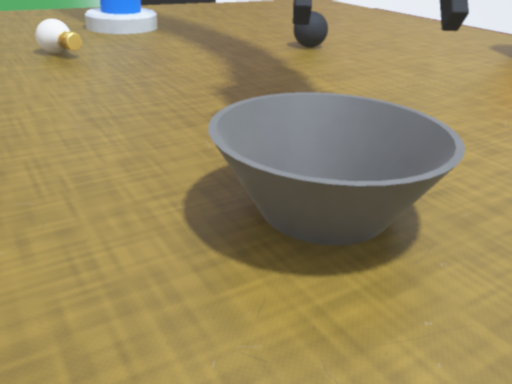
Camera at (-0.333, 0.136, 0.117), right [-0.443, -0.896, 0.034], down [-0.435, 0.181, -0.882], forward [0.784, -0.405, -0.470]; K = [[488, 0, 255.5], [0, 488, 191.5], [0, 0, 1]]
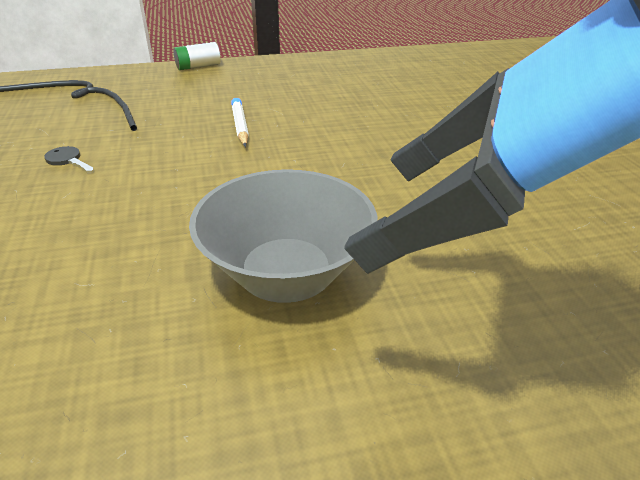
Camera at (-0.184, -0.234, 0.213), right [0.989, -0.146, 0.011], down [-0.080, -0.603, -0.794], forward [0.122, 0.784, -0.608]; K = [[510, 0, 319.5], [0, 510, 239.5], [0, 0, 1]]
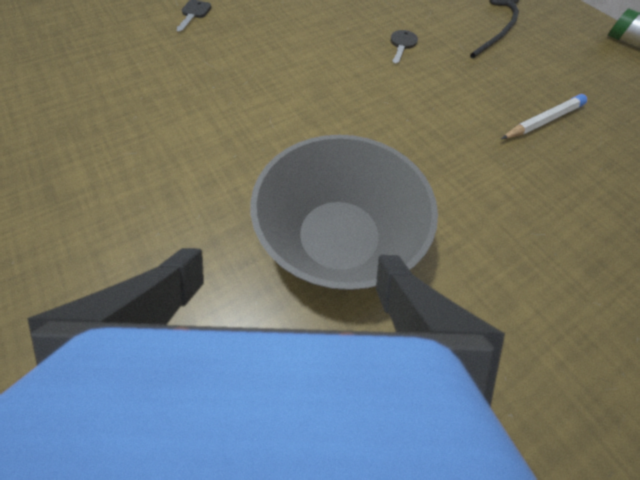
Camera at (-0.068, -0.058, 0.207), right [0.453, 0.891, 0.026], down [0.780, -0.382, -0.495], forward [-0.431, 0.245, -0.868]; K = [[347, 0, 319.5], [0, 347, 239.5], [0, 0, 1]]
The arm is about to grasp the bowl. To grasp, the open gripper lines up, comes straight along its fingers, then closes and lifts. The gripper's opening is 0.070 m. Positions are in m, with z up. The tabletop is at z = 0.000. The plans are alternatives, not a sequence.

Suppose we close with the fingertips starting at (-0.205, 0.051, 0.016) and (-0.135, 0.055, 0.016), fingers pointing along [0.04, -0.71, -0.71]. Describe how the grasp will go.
It slips out as the fingers close.

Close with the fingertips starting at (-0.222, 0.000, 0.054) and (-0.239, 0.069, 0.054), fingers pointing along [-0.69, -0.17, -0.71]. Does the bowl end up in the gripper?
No

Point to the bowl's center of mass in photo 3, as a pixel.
(341, 222)
